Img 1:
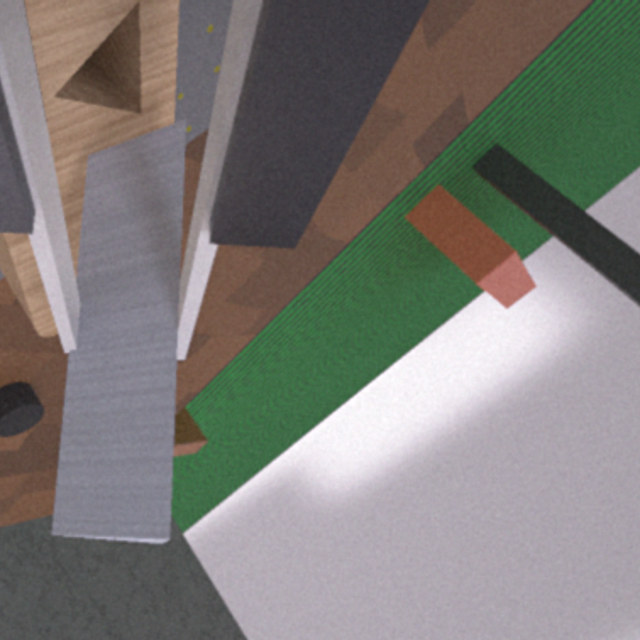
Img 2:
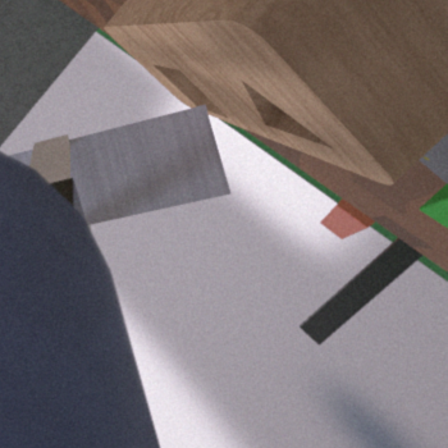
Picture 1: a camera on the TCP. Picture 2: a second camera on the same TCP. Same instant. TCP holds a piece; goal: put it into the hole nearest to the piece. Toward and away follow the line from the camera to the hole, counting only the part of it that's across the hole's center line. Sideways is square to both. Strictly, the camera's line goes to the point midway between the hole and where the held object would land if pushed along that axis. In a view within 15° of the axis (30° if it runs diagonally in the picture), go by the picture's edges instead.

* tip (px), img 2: (212, 151)
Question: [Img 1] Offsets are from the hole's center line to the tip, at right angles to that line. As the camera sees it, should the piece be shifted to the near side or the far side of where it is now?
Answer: the near side
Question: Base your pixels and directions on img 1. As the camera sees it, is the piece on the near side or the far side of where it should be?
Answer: the far side
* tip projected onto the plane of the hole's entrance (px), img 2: (252, 110)
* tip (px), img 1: (149, 158)
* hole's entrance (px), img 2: (278, 117)
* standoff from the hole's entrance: 1.93 cm
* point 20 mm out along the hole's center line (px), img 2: (232, 164)
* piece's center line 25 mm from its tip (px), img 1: (145, 233)
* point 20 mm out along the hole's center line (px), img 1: (147, 113)
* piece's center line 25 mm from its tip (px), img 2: (143, 168)
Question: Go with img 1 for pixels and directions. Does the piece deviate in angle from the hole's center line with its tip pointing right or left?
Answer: right
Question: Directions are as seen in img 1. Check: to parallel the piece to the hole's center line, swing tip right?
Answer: no
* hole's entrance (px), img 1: (112, 73)
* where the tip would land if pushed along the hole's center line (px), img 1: (118, 121)
